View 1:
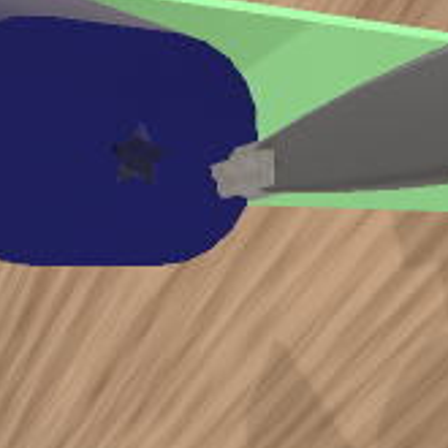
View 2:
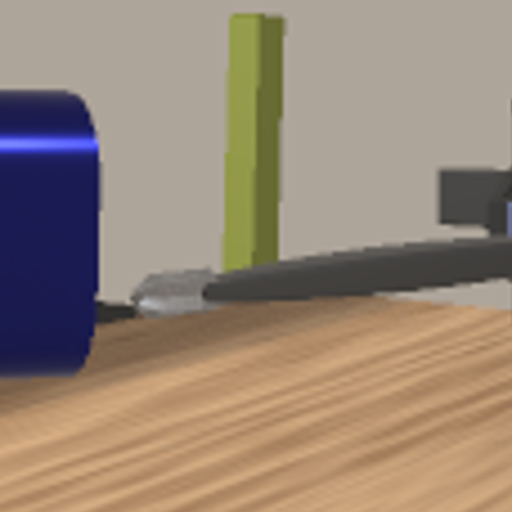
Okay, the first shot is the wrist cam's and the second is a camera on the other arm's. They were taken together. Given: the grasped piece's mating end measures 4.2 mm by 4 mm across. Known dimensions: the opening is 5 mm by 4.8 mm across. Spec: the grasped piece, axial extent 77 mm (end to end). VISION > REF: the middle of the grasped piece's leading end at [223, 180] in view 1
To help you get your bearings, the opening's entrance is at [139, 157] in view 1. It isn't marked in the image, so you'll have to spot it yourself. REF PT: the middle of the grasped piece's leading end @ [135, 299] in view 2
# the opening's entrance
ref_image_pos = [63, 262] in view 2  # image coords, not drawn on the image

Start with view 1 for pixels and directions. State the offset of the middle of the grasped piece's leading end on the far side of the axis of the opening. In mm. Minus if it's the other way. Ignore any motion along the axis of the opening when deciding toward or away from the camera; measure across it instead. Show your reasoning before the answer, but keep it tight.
View 1: tip at [223, 180], opening at [139, 157]
View 2: tip at [135, 299], opening at [63, 262]
Let g be the gap along the axis, d the offset away from view 1's camera, and s the offset downward in view 1
s ≈ -1.5 mm
In view 1 it looks 6.1 mm out along the axis: 0.44 g + 0.9 d + 0.01 s = 6.1
In view 2 it looks 6.6 mm out along the axis: 0.94 g + 0.09 d + 0.32 s = 6.6
Solving: g = 7.2 mm, d = 3.3 mm
So: +3.3

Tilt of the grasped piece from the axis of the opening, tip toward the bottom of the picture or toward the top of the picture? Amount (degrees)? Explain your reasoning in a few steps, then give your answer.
Tip at [223, 180]
20 mm back along its center line: [359, 142]
If it were straight, that would be at [359, 249]
The difference has a component of 93.5 px toward the top of the picture
At about 14.63 px/mm, that's 93.5 / 14.63 = 6.4 mm
Its rear end leans asin(6.4 / 20) = 19° that way, so its tip points toward the bottom of the picture
So: down, 19 degrees

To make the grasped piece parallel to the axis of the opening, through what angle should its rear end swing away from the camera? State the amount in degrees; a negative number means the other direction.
+9
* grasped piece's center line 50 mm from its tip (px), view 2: [471, 259]
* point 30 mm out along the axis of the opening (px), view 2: [355, 255]
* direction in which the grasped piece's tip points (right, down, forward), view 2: [-0.73, 0.00, -0.68]
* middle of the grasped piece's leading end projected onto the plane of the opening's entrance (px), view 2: [62, 301]
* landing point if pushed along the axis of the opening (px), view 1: [182, 159]

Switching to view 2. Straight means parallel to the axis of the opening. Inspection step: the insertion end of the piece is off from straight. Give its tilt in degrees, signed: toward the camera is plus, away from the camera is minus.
20°

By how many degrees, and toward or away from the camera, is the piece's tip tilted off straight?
20 degrees, toward the camera.

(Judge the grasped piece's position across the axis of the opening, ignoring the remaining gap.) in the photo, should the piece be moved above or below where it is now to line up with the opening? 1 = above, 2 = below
1

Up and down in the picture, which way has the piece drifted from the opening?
Down
